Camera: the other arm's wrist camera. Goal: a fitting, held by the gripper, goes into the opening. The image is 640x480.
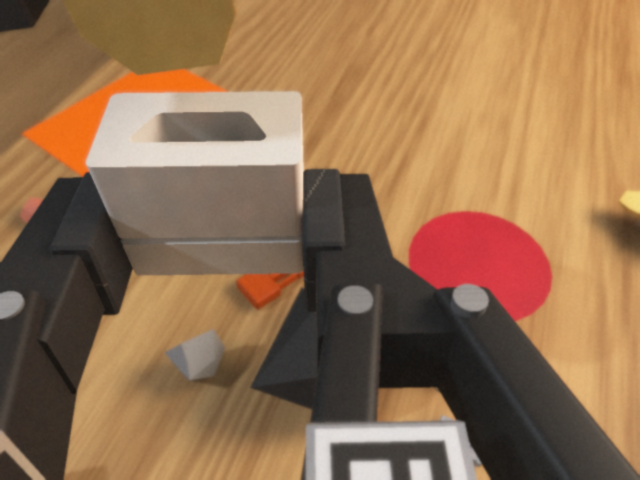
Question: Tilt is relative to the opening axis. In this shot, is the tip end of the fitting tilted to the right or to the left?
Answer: It's tilted to the right.
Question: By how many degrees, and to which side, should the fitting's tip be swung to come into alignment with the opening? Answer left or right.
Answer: 7 degrees, left
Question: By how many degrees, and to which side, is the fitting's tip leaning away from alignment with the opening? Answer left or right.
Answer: 7 degrees, right
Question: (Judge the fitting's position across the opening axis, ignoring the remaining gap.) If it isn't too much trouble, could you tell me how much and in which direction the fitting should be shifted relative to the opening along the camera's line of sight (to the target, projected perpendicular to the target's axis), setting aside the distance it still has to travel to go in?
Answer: 2 mm away from the camera
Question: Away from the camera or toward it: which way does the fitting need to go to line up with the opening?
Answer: away
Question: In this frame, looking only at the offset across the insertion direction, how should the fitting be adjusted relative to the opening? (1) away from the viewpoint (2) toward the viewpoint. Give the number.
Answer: 1
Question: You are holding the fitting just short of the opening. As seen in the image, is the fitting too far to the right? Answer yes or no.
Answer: No
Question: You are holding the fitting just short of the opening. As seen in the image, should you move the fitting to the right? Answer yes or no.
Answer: Yes
